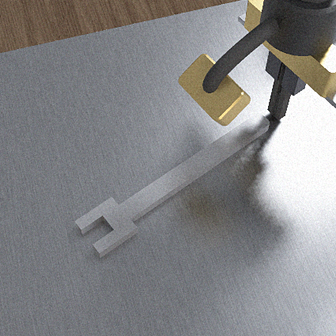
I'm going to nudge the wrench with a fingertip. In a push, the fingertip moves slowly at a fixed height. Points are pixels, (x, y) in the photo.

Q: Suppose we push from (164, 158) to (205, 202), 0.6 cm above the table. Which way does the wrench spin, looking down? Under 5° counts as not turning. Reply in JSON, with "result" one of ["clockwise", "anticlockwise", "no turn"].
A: {"result": "clockwise"}
